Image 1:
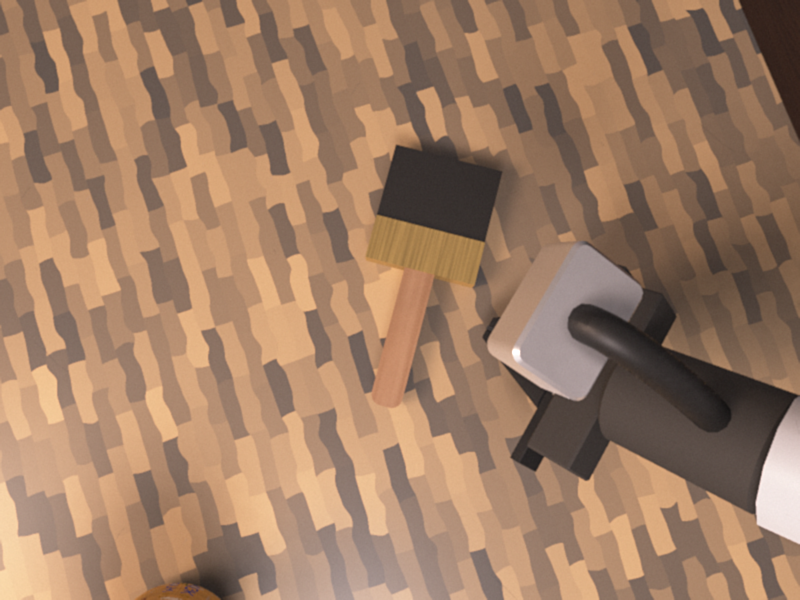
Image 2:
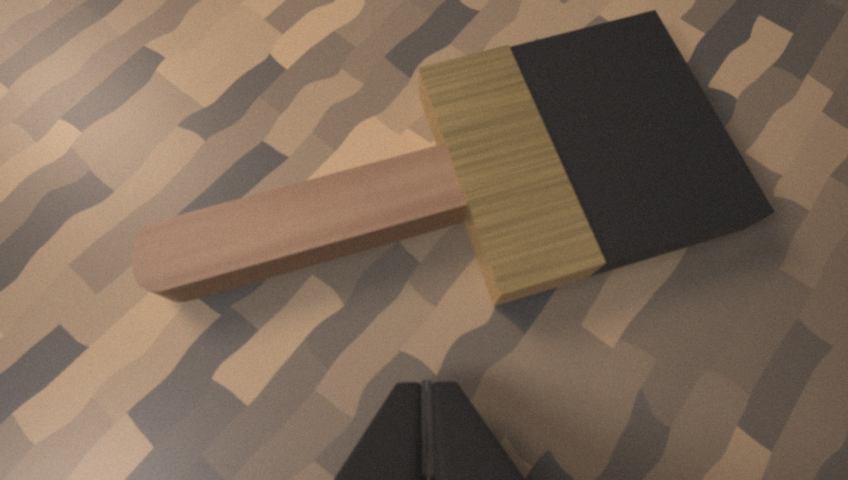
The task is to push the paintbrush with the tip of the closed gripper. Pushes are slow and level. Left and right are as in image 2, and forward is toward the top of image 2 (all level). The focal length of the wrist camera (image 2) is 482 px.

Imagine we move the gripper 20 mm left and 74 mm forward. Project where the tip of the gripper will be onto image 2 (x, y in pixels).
(352, 116)

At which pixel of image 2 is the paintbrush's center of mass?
(497, 171)

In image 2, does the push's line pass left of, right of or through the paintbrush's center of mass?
Left of it

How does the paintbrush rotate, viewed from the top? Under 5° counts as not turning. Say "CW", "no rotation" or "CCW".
CW

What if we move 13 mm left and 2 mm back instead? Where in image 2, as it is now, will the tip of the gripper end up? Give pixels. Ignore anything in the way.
(369, 411)

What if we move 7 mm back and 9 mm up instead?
(426, 433)
